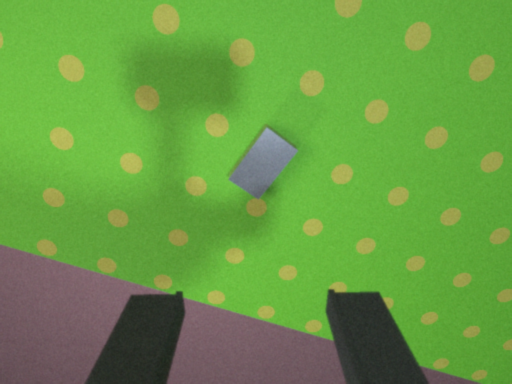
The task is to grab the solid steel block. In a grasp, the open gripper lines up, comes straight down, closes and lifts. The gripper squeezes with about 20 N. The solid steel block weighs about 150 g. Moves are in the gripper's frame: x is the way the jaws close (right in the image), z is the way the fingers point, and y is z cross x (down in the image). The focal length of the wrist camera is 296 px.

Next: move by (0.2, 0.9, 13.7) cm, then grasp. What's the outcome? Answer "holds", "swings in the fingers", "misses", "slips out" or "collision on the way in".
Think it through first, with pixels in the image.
Open fingertips: (227, 172) and (285, 171)
Their height above the table: 0.7 cm
Way in: clear.
The fingers overlap it by 0.8 cm from their tips.
Width at the pads: 3.8 cm
Once gripped, the pads press on it about 10° from head-on.
Weight: about 150 g
Center of mass: (262, 162), 1.0 cm horizontally from the middle of where it's gripped
The pads can hold that.
Answer: holds
